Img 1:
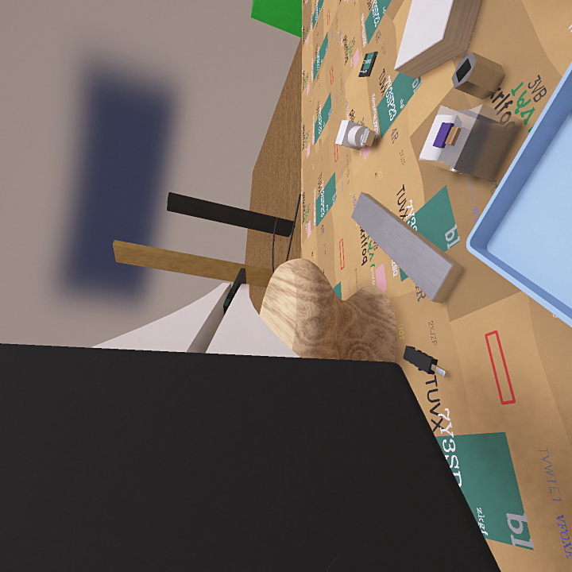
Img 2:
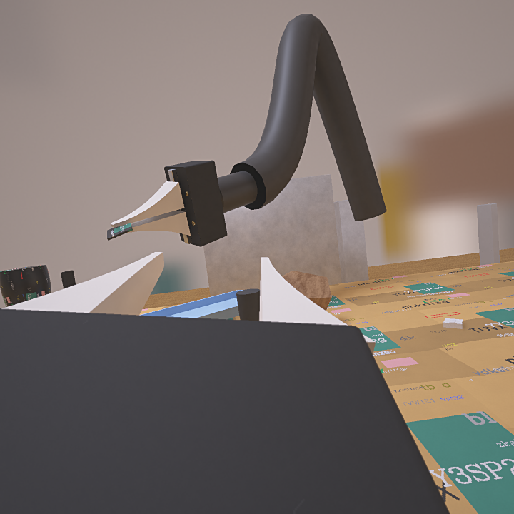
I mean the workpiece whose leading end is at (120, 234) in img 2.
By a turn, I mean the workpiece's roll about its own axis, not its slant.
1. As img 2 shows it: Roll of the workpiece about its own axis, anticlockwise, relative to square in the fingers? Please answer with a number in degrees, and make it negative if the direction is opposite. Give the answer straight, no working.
+10
